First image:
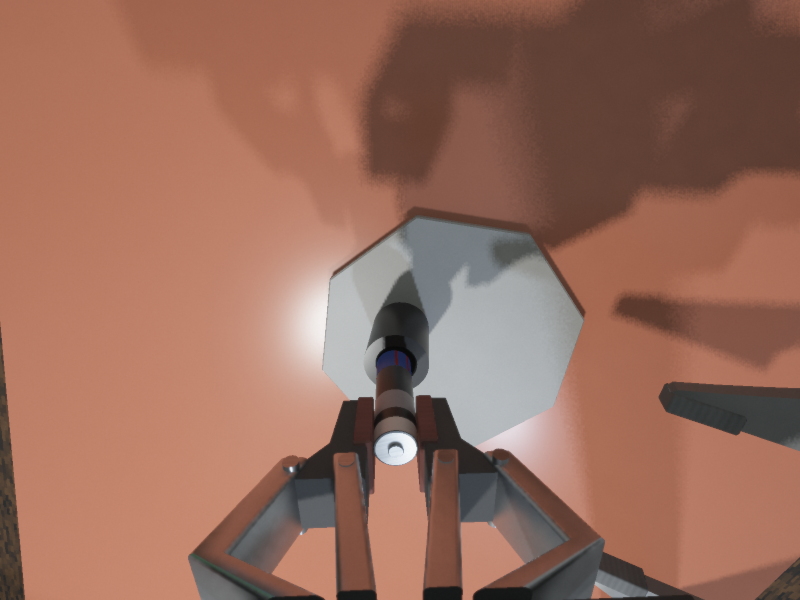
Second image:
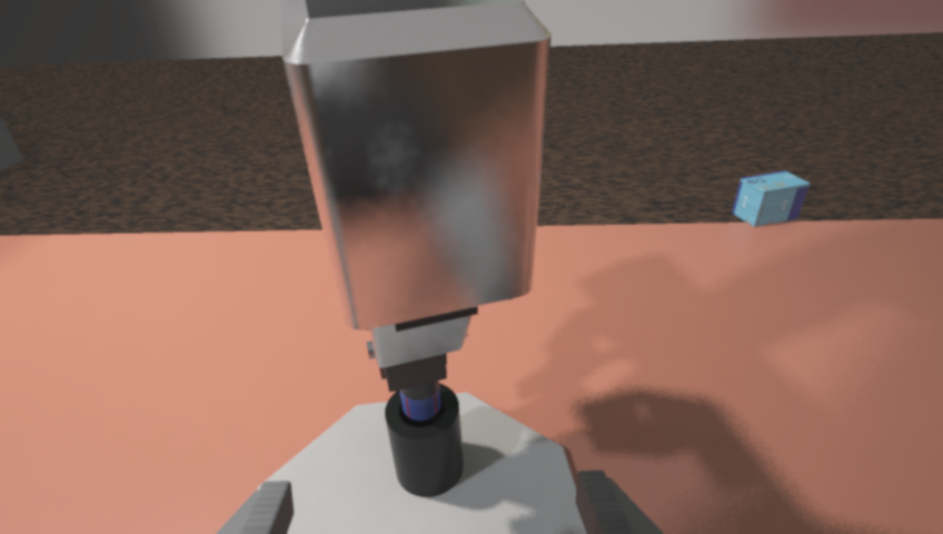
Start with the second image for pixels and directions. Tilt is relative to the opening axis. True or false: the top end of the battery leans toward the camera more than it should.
True
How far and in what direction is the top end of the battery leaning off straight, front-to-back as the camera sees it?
5° toward the camera
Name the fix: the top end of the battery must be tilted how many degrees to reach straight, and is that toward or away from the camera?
5 degrees away from the camera
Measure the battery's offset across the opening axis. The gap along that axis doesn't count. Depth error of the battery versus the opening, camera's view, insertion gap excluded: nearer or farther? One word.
farther
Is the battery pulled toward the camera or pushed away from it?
pushed
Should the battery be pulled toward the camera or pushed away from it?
pulled
